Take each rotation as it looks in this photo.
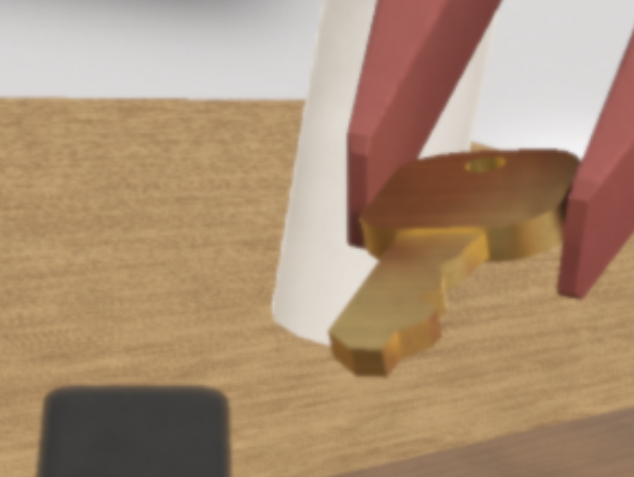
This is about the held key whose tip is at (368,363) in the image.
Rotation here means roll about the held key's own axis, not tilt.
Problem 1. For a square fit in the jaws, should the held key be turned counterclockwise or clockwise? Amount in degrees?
Clockwise, 15°
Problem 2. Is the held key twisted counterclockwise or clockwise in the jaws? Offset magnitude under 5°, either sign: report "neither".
Counterclockwise
